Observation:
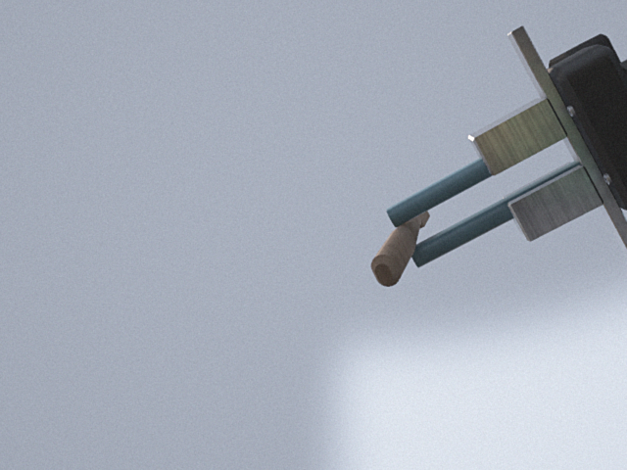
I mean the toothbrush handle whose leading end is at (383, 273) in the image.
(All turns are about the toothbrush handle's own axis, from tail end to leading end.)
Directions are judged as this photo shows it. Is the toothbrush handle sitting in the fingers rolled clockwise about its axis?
yes

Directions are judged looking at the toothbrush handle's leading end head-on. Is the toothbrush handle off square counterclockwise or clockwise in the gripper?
clockwise
